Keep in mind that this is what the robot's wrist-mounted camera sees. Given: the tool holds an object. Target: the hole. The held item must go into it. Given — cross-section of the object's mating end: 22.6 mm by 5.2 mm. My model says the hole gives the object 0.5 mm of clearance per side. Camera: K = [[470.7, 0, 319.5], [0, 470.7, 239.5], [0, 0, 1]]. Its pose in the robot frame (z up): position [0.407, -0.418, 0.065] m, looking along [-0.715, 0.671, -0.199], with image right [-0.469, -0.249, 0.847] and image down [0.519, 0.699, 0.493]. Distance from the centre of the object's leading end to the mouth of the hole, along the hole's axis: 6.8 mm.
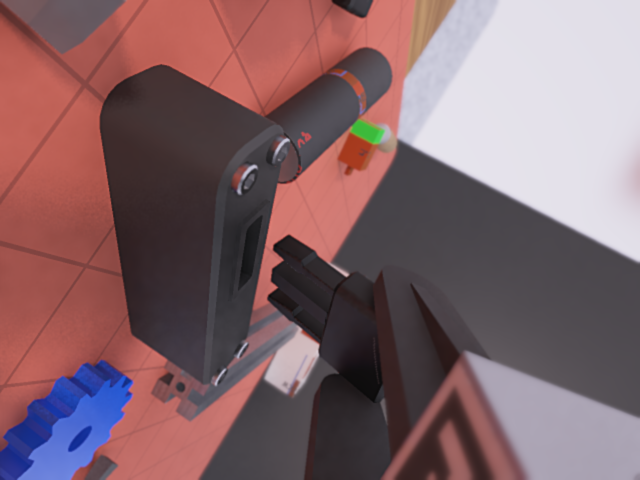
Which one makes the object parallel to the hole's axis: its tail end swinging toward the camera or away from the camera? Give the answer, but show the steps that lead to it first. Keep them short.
If it were straight, the object would be seen about 76° from end-on
It's seen about 65° from end-on
Its tail end leans 76 - 65 = 11° toward the camera, so its tip points away from the camera
=> away

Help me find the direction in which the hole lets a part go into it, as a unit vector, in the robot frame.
[0.00, 0.00, -1.00]

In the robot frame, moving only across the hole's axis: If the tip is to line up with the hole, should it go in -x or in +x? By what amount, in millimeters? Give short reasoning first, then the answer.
Move down in the image ≈ 0.6 mm, along [0.76, 0.65, 0.00]
Move away from the camera ≈ -2.8 mm, along [-0.65, 0.76, 0.00]
x: 0.6 × 0.76 + -2.8 × -0.65 = 2.3 mm
=> +x, 2.3 mm

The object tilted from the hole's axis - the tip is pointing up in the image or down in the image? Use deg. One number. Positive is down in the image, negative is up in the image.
-6

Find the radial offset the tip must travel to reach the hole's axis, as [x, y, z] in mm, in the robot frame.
[2.3, -1.7, 0.0]

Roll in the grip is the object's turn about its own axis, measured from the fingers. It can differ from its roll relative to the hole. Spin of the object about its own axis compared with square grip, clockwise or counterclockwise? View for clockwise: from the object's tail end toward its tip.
counterclockwise

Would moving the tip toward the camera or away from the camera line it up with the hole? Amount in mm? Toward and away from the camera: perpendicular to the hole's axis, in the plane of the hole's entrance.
toward, 2.8 mm

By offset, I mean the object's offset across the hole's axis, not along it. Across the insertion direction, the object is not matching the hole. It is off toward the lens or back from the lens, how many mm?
Back from the lens, 2.8 mm.

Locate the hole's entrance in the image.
(249, 254)

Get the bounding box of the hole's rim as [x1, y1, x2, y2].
[237, 212, 263, 292]

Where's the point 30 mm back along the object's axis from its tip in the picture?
(377, 348)

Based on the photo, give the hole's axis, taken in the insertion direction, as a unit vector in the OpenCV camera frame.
[-0.85, -0.49, 0.20]

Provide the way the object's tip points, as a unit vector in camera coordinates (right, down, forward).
[-0.75, -0.54, 0.38]

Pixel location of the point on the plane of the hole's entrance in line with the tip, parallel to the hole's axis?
(254, 254)

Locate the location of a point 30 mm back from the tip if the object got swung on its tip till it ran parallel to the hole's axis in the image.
(388, 336)

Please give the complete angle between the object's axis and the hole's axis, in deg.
12°
